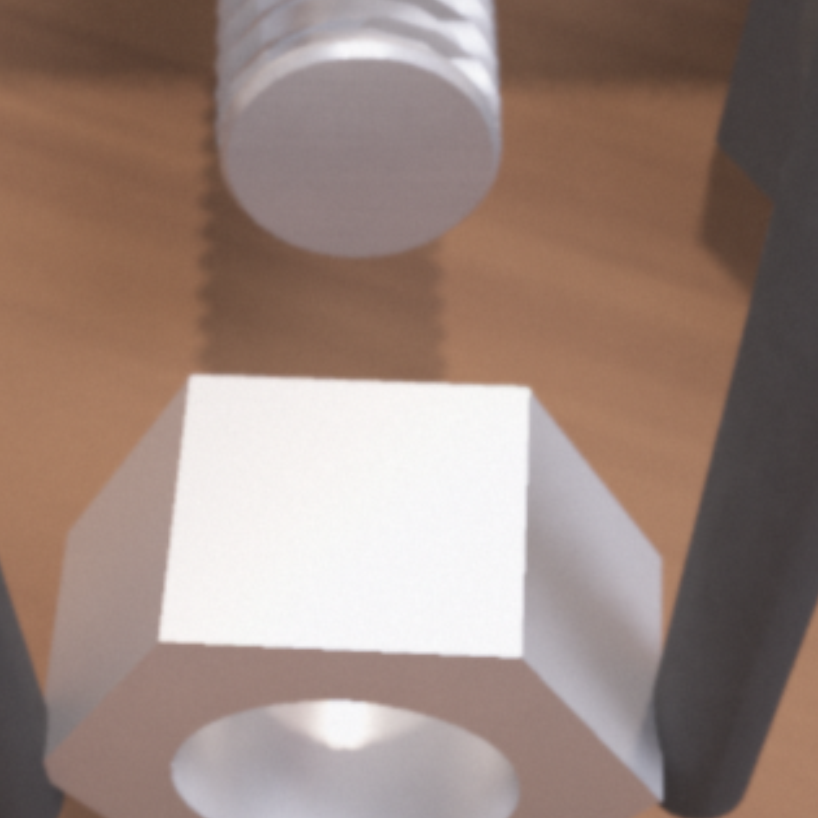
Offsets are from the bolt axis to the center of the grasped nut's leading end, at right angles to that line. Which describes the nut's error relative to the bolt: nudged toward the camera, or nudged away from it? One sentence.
It's nudged away from the camera.

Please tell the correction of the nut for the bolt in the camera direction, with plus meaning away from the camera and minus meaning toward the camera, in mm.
-2.4 mm

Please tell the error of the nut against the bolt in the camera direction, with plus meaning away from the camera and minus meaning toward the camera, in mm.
+2.4 mm

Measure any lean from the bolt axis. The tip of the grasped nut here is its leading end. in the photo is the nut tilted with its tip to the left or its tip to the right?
right

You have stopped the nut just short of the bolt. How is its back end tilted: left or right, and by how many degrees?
Left, 4.4°

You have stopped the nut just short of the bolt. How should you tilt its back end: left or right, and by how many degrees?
Right, 4.4°
